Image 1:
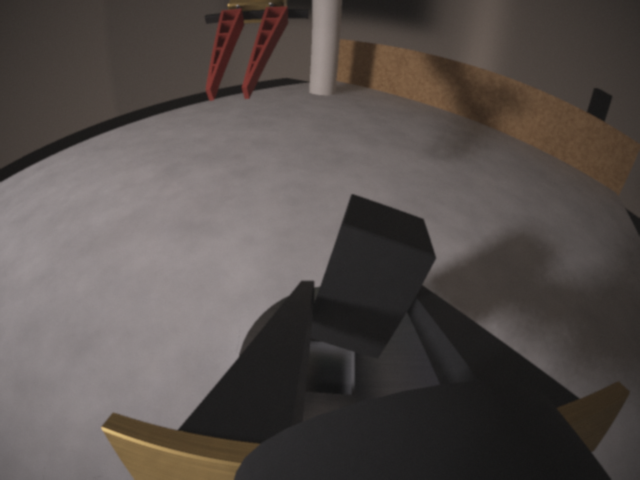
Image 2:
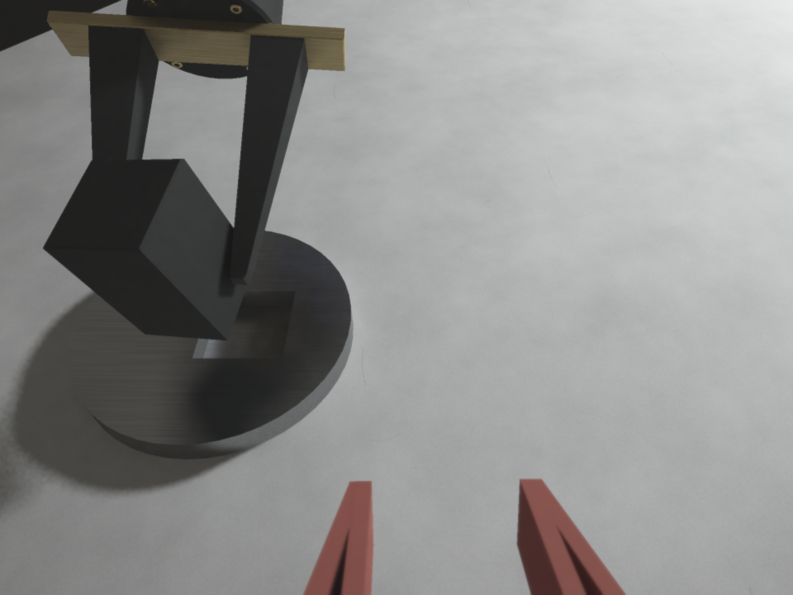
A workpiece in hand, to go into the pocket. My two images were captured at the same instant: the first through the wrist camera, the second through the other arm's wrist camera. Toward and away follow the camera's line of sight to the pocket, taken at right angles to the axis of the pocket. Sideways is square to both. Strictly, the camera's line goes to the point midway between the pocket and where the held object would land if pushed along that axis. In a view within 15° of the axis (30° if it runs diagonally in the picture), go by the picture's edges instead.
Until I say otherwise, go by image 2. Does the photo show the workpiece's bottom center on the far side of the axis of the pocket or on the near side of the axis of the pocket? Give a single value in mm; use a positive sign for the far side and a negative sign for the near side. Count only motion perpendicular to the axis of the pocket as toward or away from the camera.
-4

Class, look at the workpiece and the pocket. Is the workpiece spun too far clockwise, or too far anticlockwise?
clockwise

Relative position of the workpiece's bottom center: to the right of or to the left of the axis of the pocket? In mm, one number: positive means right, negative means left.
-14

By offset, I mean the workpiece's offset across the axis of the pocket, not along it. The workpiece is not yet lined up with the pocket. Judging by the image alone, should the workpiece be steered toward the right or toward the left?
Toward the right

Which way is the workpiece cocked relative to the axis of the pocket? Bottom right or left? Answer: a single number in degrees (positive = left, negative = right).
-14

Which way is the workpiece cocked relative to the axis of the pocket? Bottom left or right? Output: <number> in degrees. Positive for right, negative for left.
14

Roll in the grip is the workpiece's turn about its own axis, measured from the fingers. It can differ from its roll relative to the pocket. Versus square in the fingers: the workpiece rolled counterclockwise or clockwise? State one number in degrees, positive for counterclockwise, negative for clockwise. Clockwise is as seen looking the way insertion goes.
-10

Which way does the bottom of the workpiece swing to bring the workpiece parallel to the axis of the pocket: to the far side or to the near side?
near side
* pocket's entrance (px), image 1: (320, 361)
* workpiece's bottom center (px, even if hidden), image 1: (345, 322)
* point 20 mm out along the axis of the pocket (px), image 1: (323, 345)
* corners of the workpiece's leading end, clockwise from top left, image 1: (319, 291), (379, 311), (375, 358), (304, 335)
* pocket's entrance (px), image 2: (246, 323)
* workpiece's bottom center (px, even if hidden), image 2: (202, 297)
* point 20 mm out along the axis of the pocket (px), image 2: (236, 293)
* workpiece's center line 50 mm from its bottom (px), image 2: (133, 223)
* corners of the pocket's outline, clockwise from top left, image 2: (213, 291), (295, 291), (282, 358), (192, 358)
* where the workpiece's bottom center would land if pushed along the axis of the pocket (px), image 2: (219, 339)
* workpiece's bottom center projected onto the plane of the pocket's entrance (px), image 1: (338, 348)

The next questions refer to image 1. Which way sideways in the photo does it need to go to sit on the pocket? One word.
left

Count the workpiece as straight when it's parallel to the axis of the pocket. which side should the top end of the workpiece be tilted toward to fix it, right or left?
left

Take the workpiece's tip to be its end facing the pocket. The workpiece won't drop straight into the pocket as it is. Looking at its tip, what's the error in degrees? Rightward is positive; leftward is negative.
-8°
